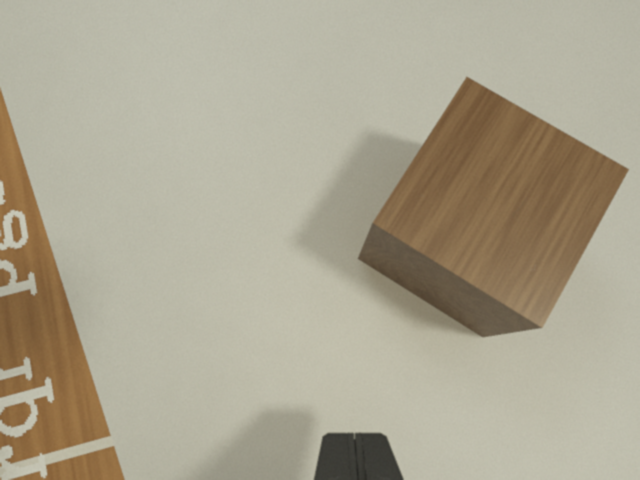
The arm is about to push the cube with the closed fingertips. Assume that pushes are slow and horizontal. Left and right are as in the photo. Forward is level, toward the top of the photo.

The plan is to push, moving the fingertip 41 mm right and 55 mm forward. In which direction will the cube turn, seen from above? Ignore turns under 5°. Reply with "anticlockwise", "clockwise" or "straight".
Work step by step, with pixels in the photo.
The push goes from [353, 437] to [502, 222].
In the photo, it goes mostly up.
The center of mass is at [475, 219]. Projected to the push's height, it's at [488, 208].
The push's line passes right of the center of mass.
Pushing up, right of the center of mass, turns it counterclockwise.
Answer: anticlockwise
